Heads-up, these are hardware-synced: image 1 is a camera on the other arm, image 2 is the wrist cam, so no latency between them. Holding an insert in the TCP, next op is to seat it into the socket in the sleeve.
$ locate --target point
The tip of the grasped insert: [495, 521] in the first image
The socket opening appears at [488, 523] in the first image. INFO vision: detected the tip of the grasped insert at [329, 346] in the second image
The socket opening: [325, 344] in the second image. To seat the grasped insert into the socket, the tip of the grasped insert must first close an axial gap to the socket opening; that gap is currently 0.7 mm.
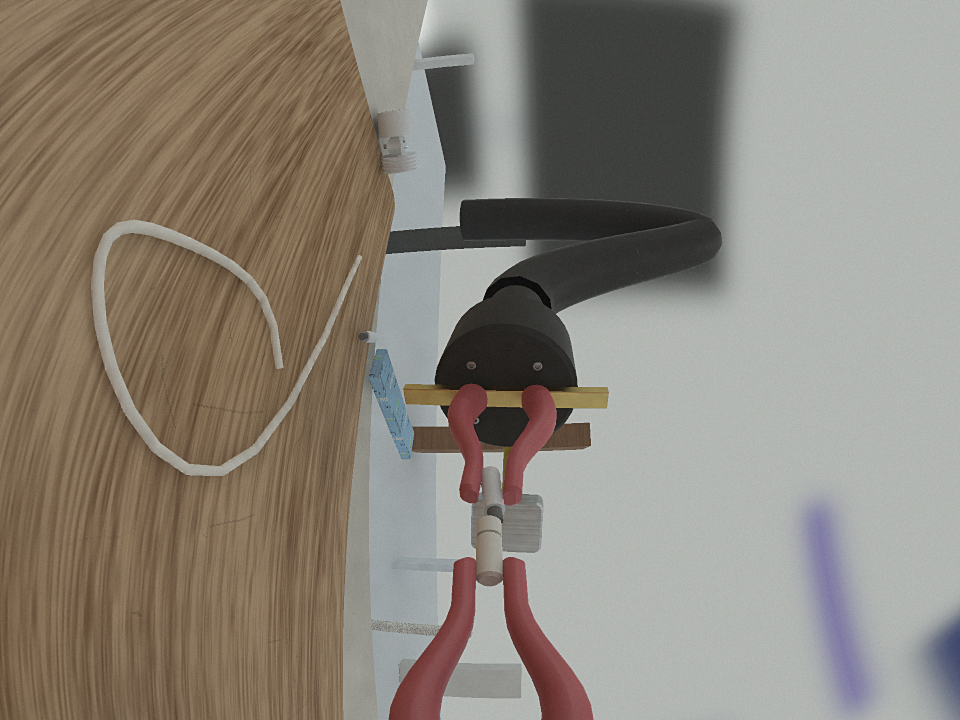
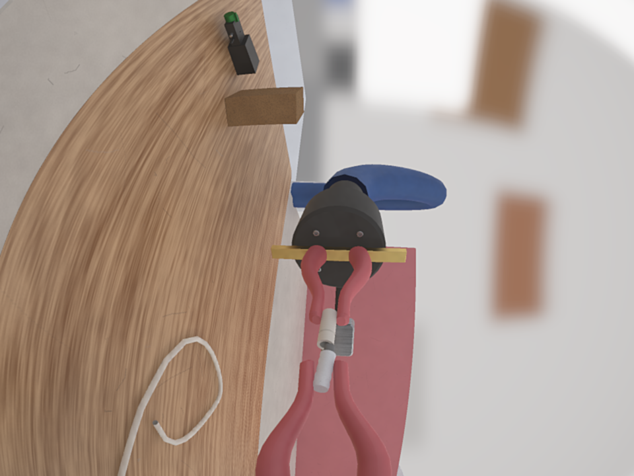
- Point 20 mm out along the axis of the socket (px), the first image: [488, 486]
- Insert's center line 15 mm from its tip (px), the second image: [324, 369]
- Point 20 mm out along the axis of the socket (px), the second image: [320, 375]
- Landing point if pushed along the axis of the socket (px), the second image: [330, 345]
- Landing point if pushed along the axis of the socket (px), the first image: [495, 523]
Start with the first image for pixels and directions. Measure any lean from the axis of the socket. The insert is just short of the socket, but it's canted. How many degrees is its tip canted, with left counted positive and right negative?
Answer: -4.0°
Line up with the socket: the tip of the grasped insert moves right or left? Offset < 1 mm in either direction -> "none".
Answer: Left
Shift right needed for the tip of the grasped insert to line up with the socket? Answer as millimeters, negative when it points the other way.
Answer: -3
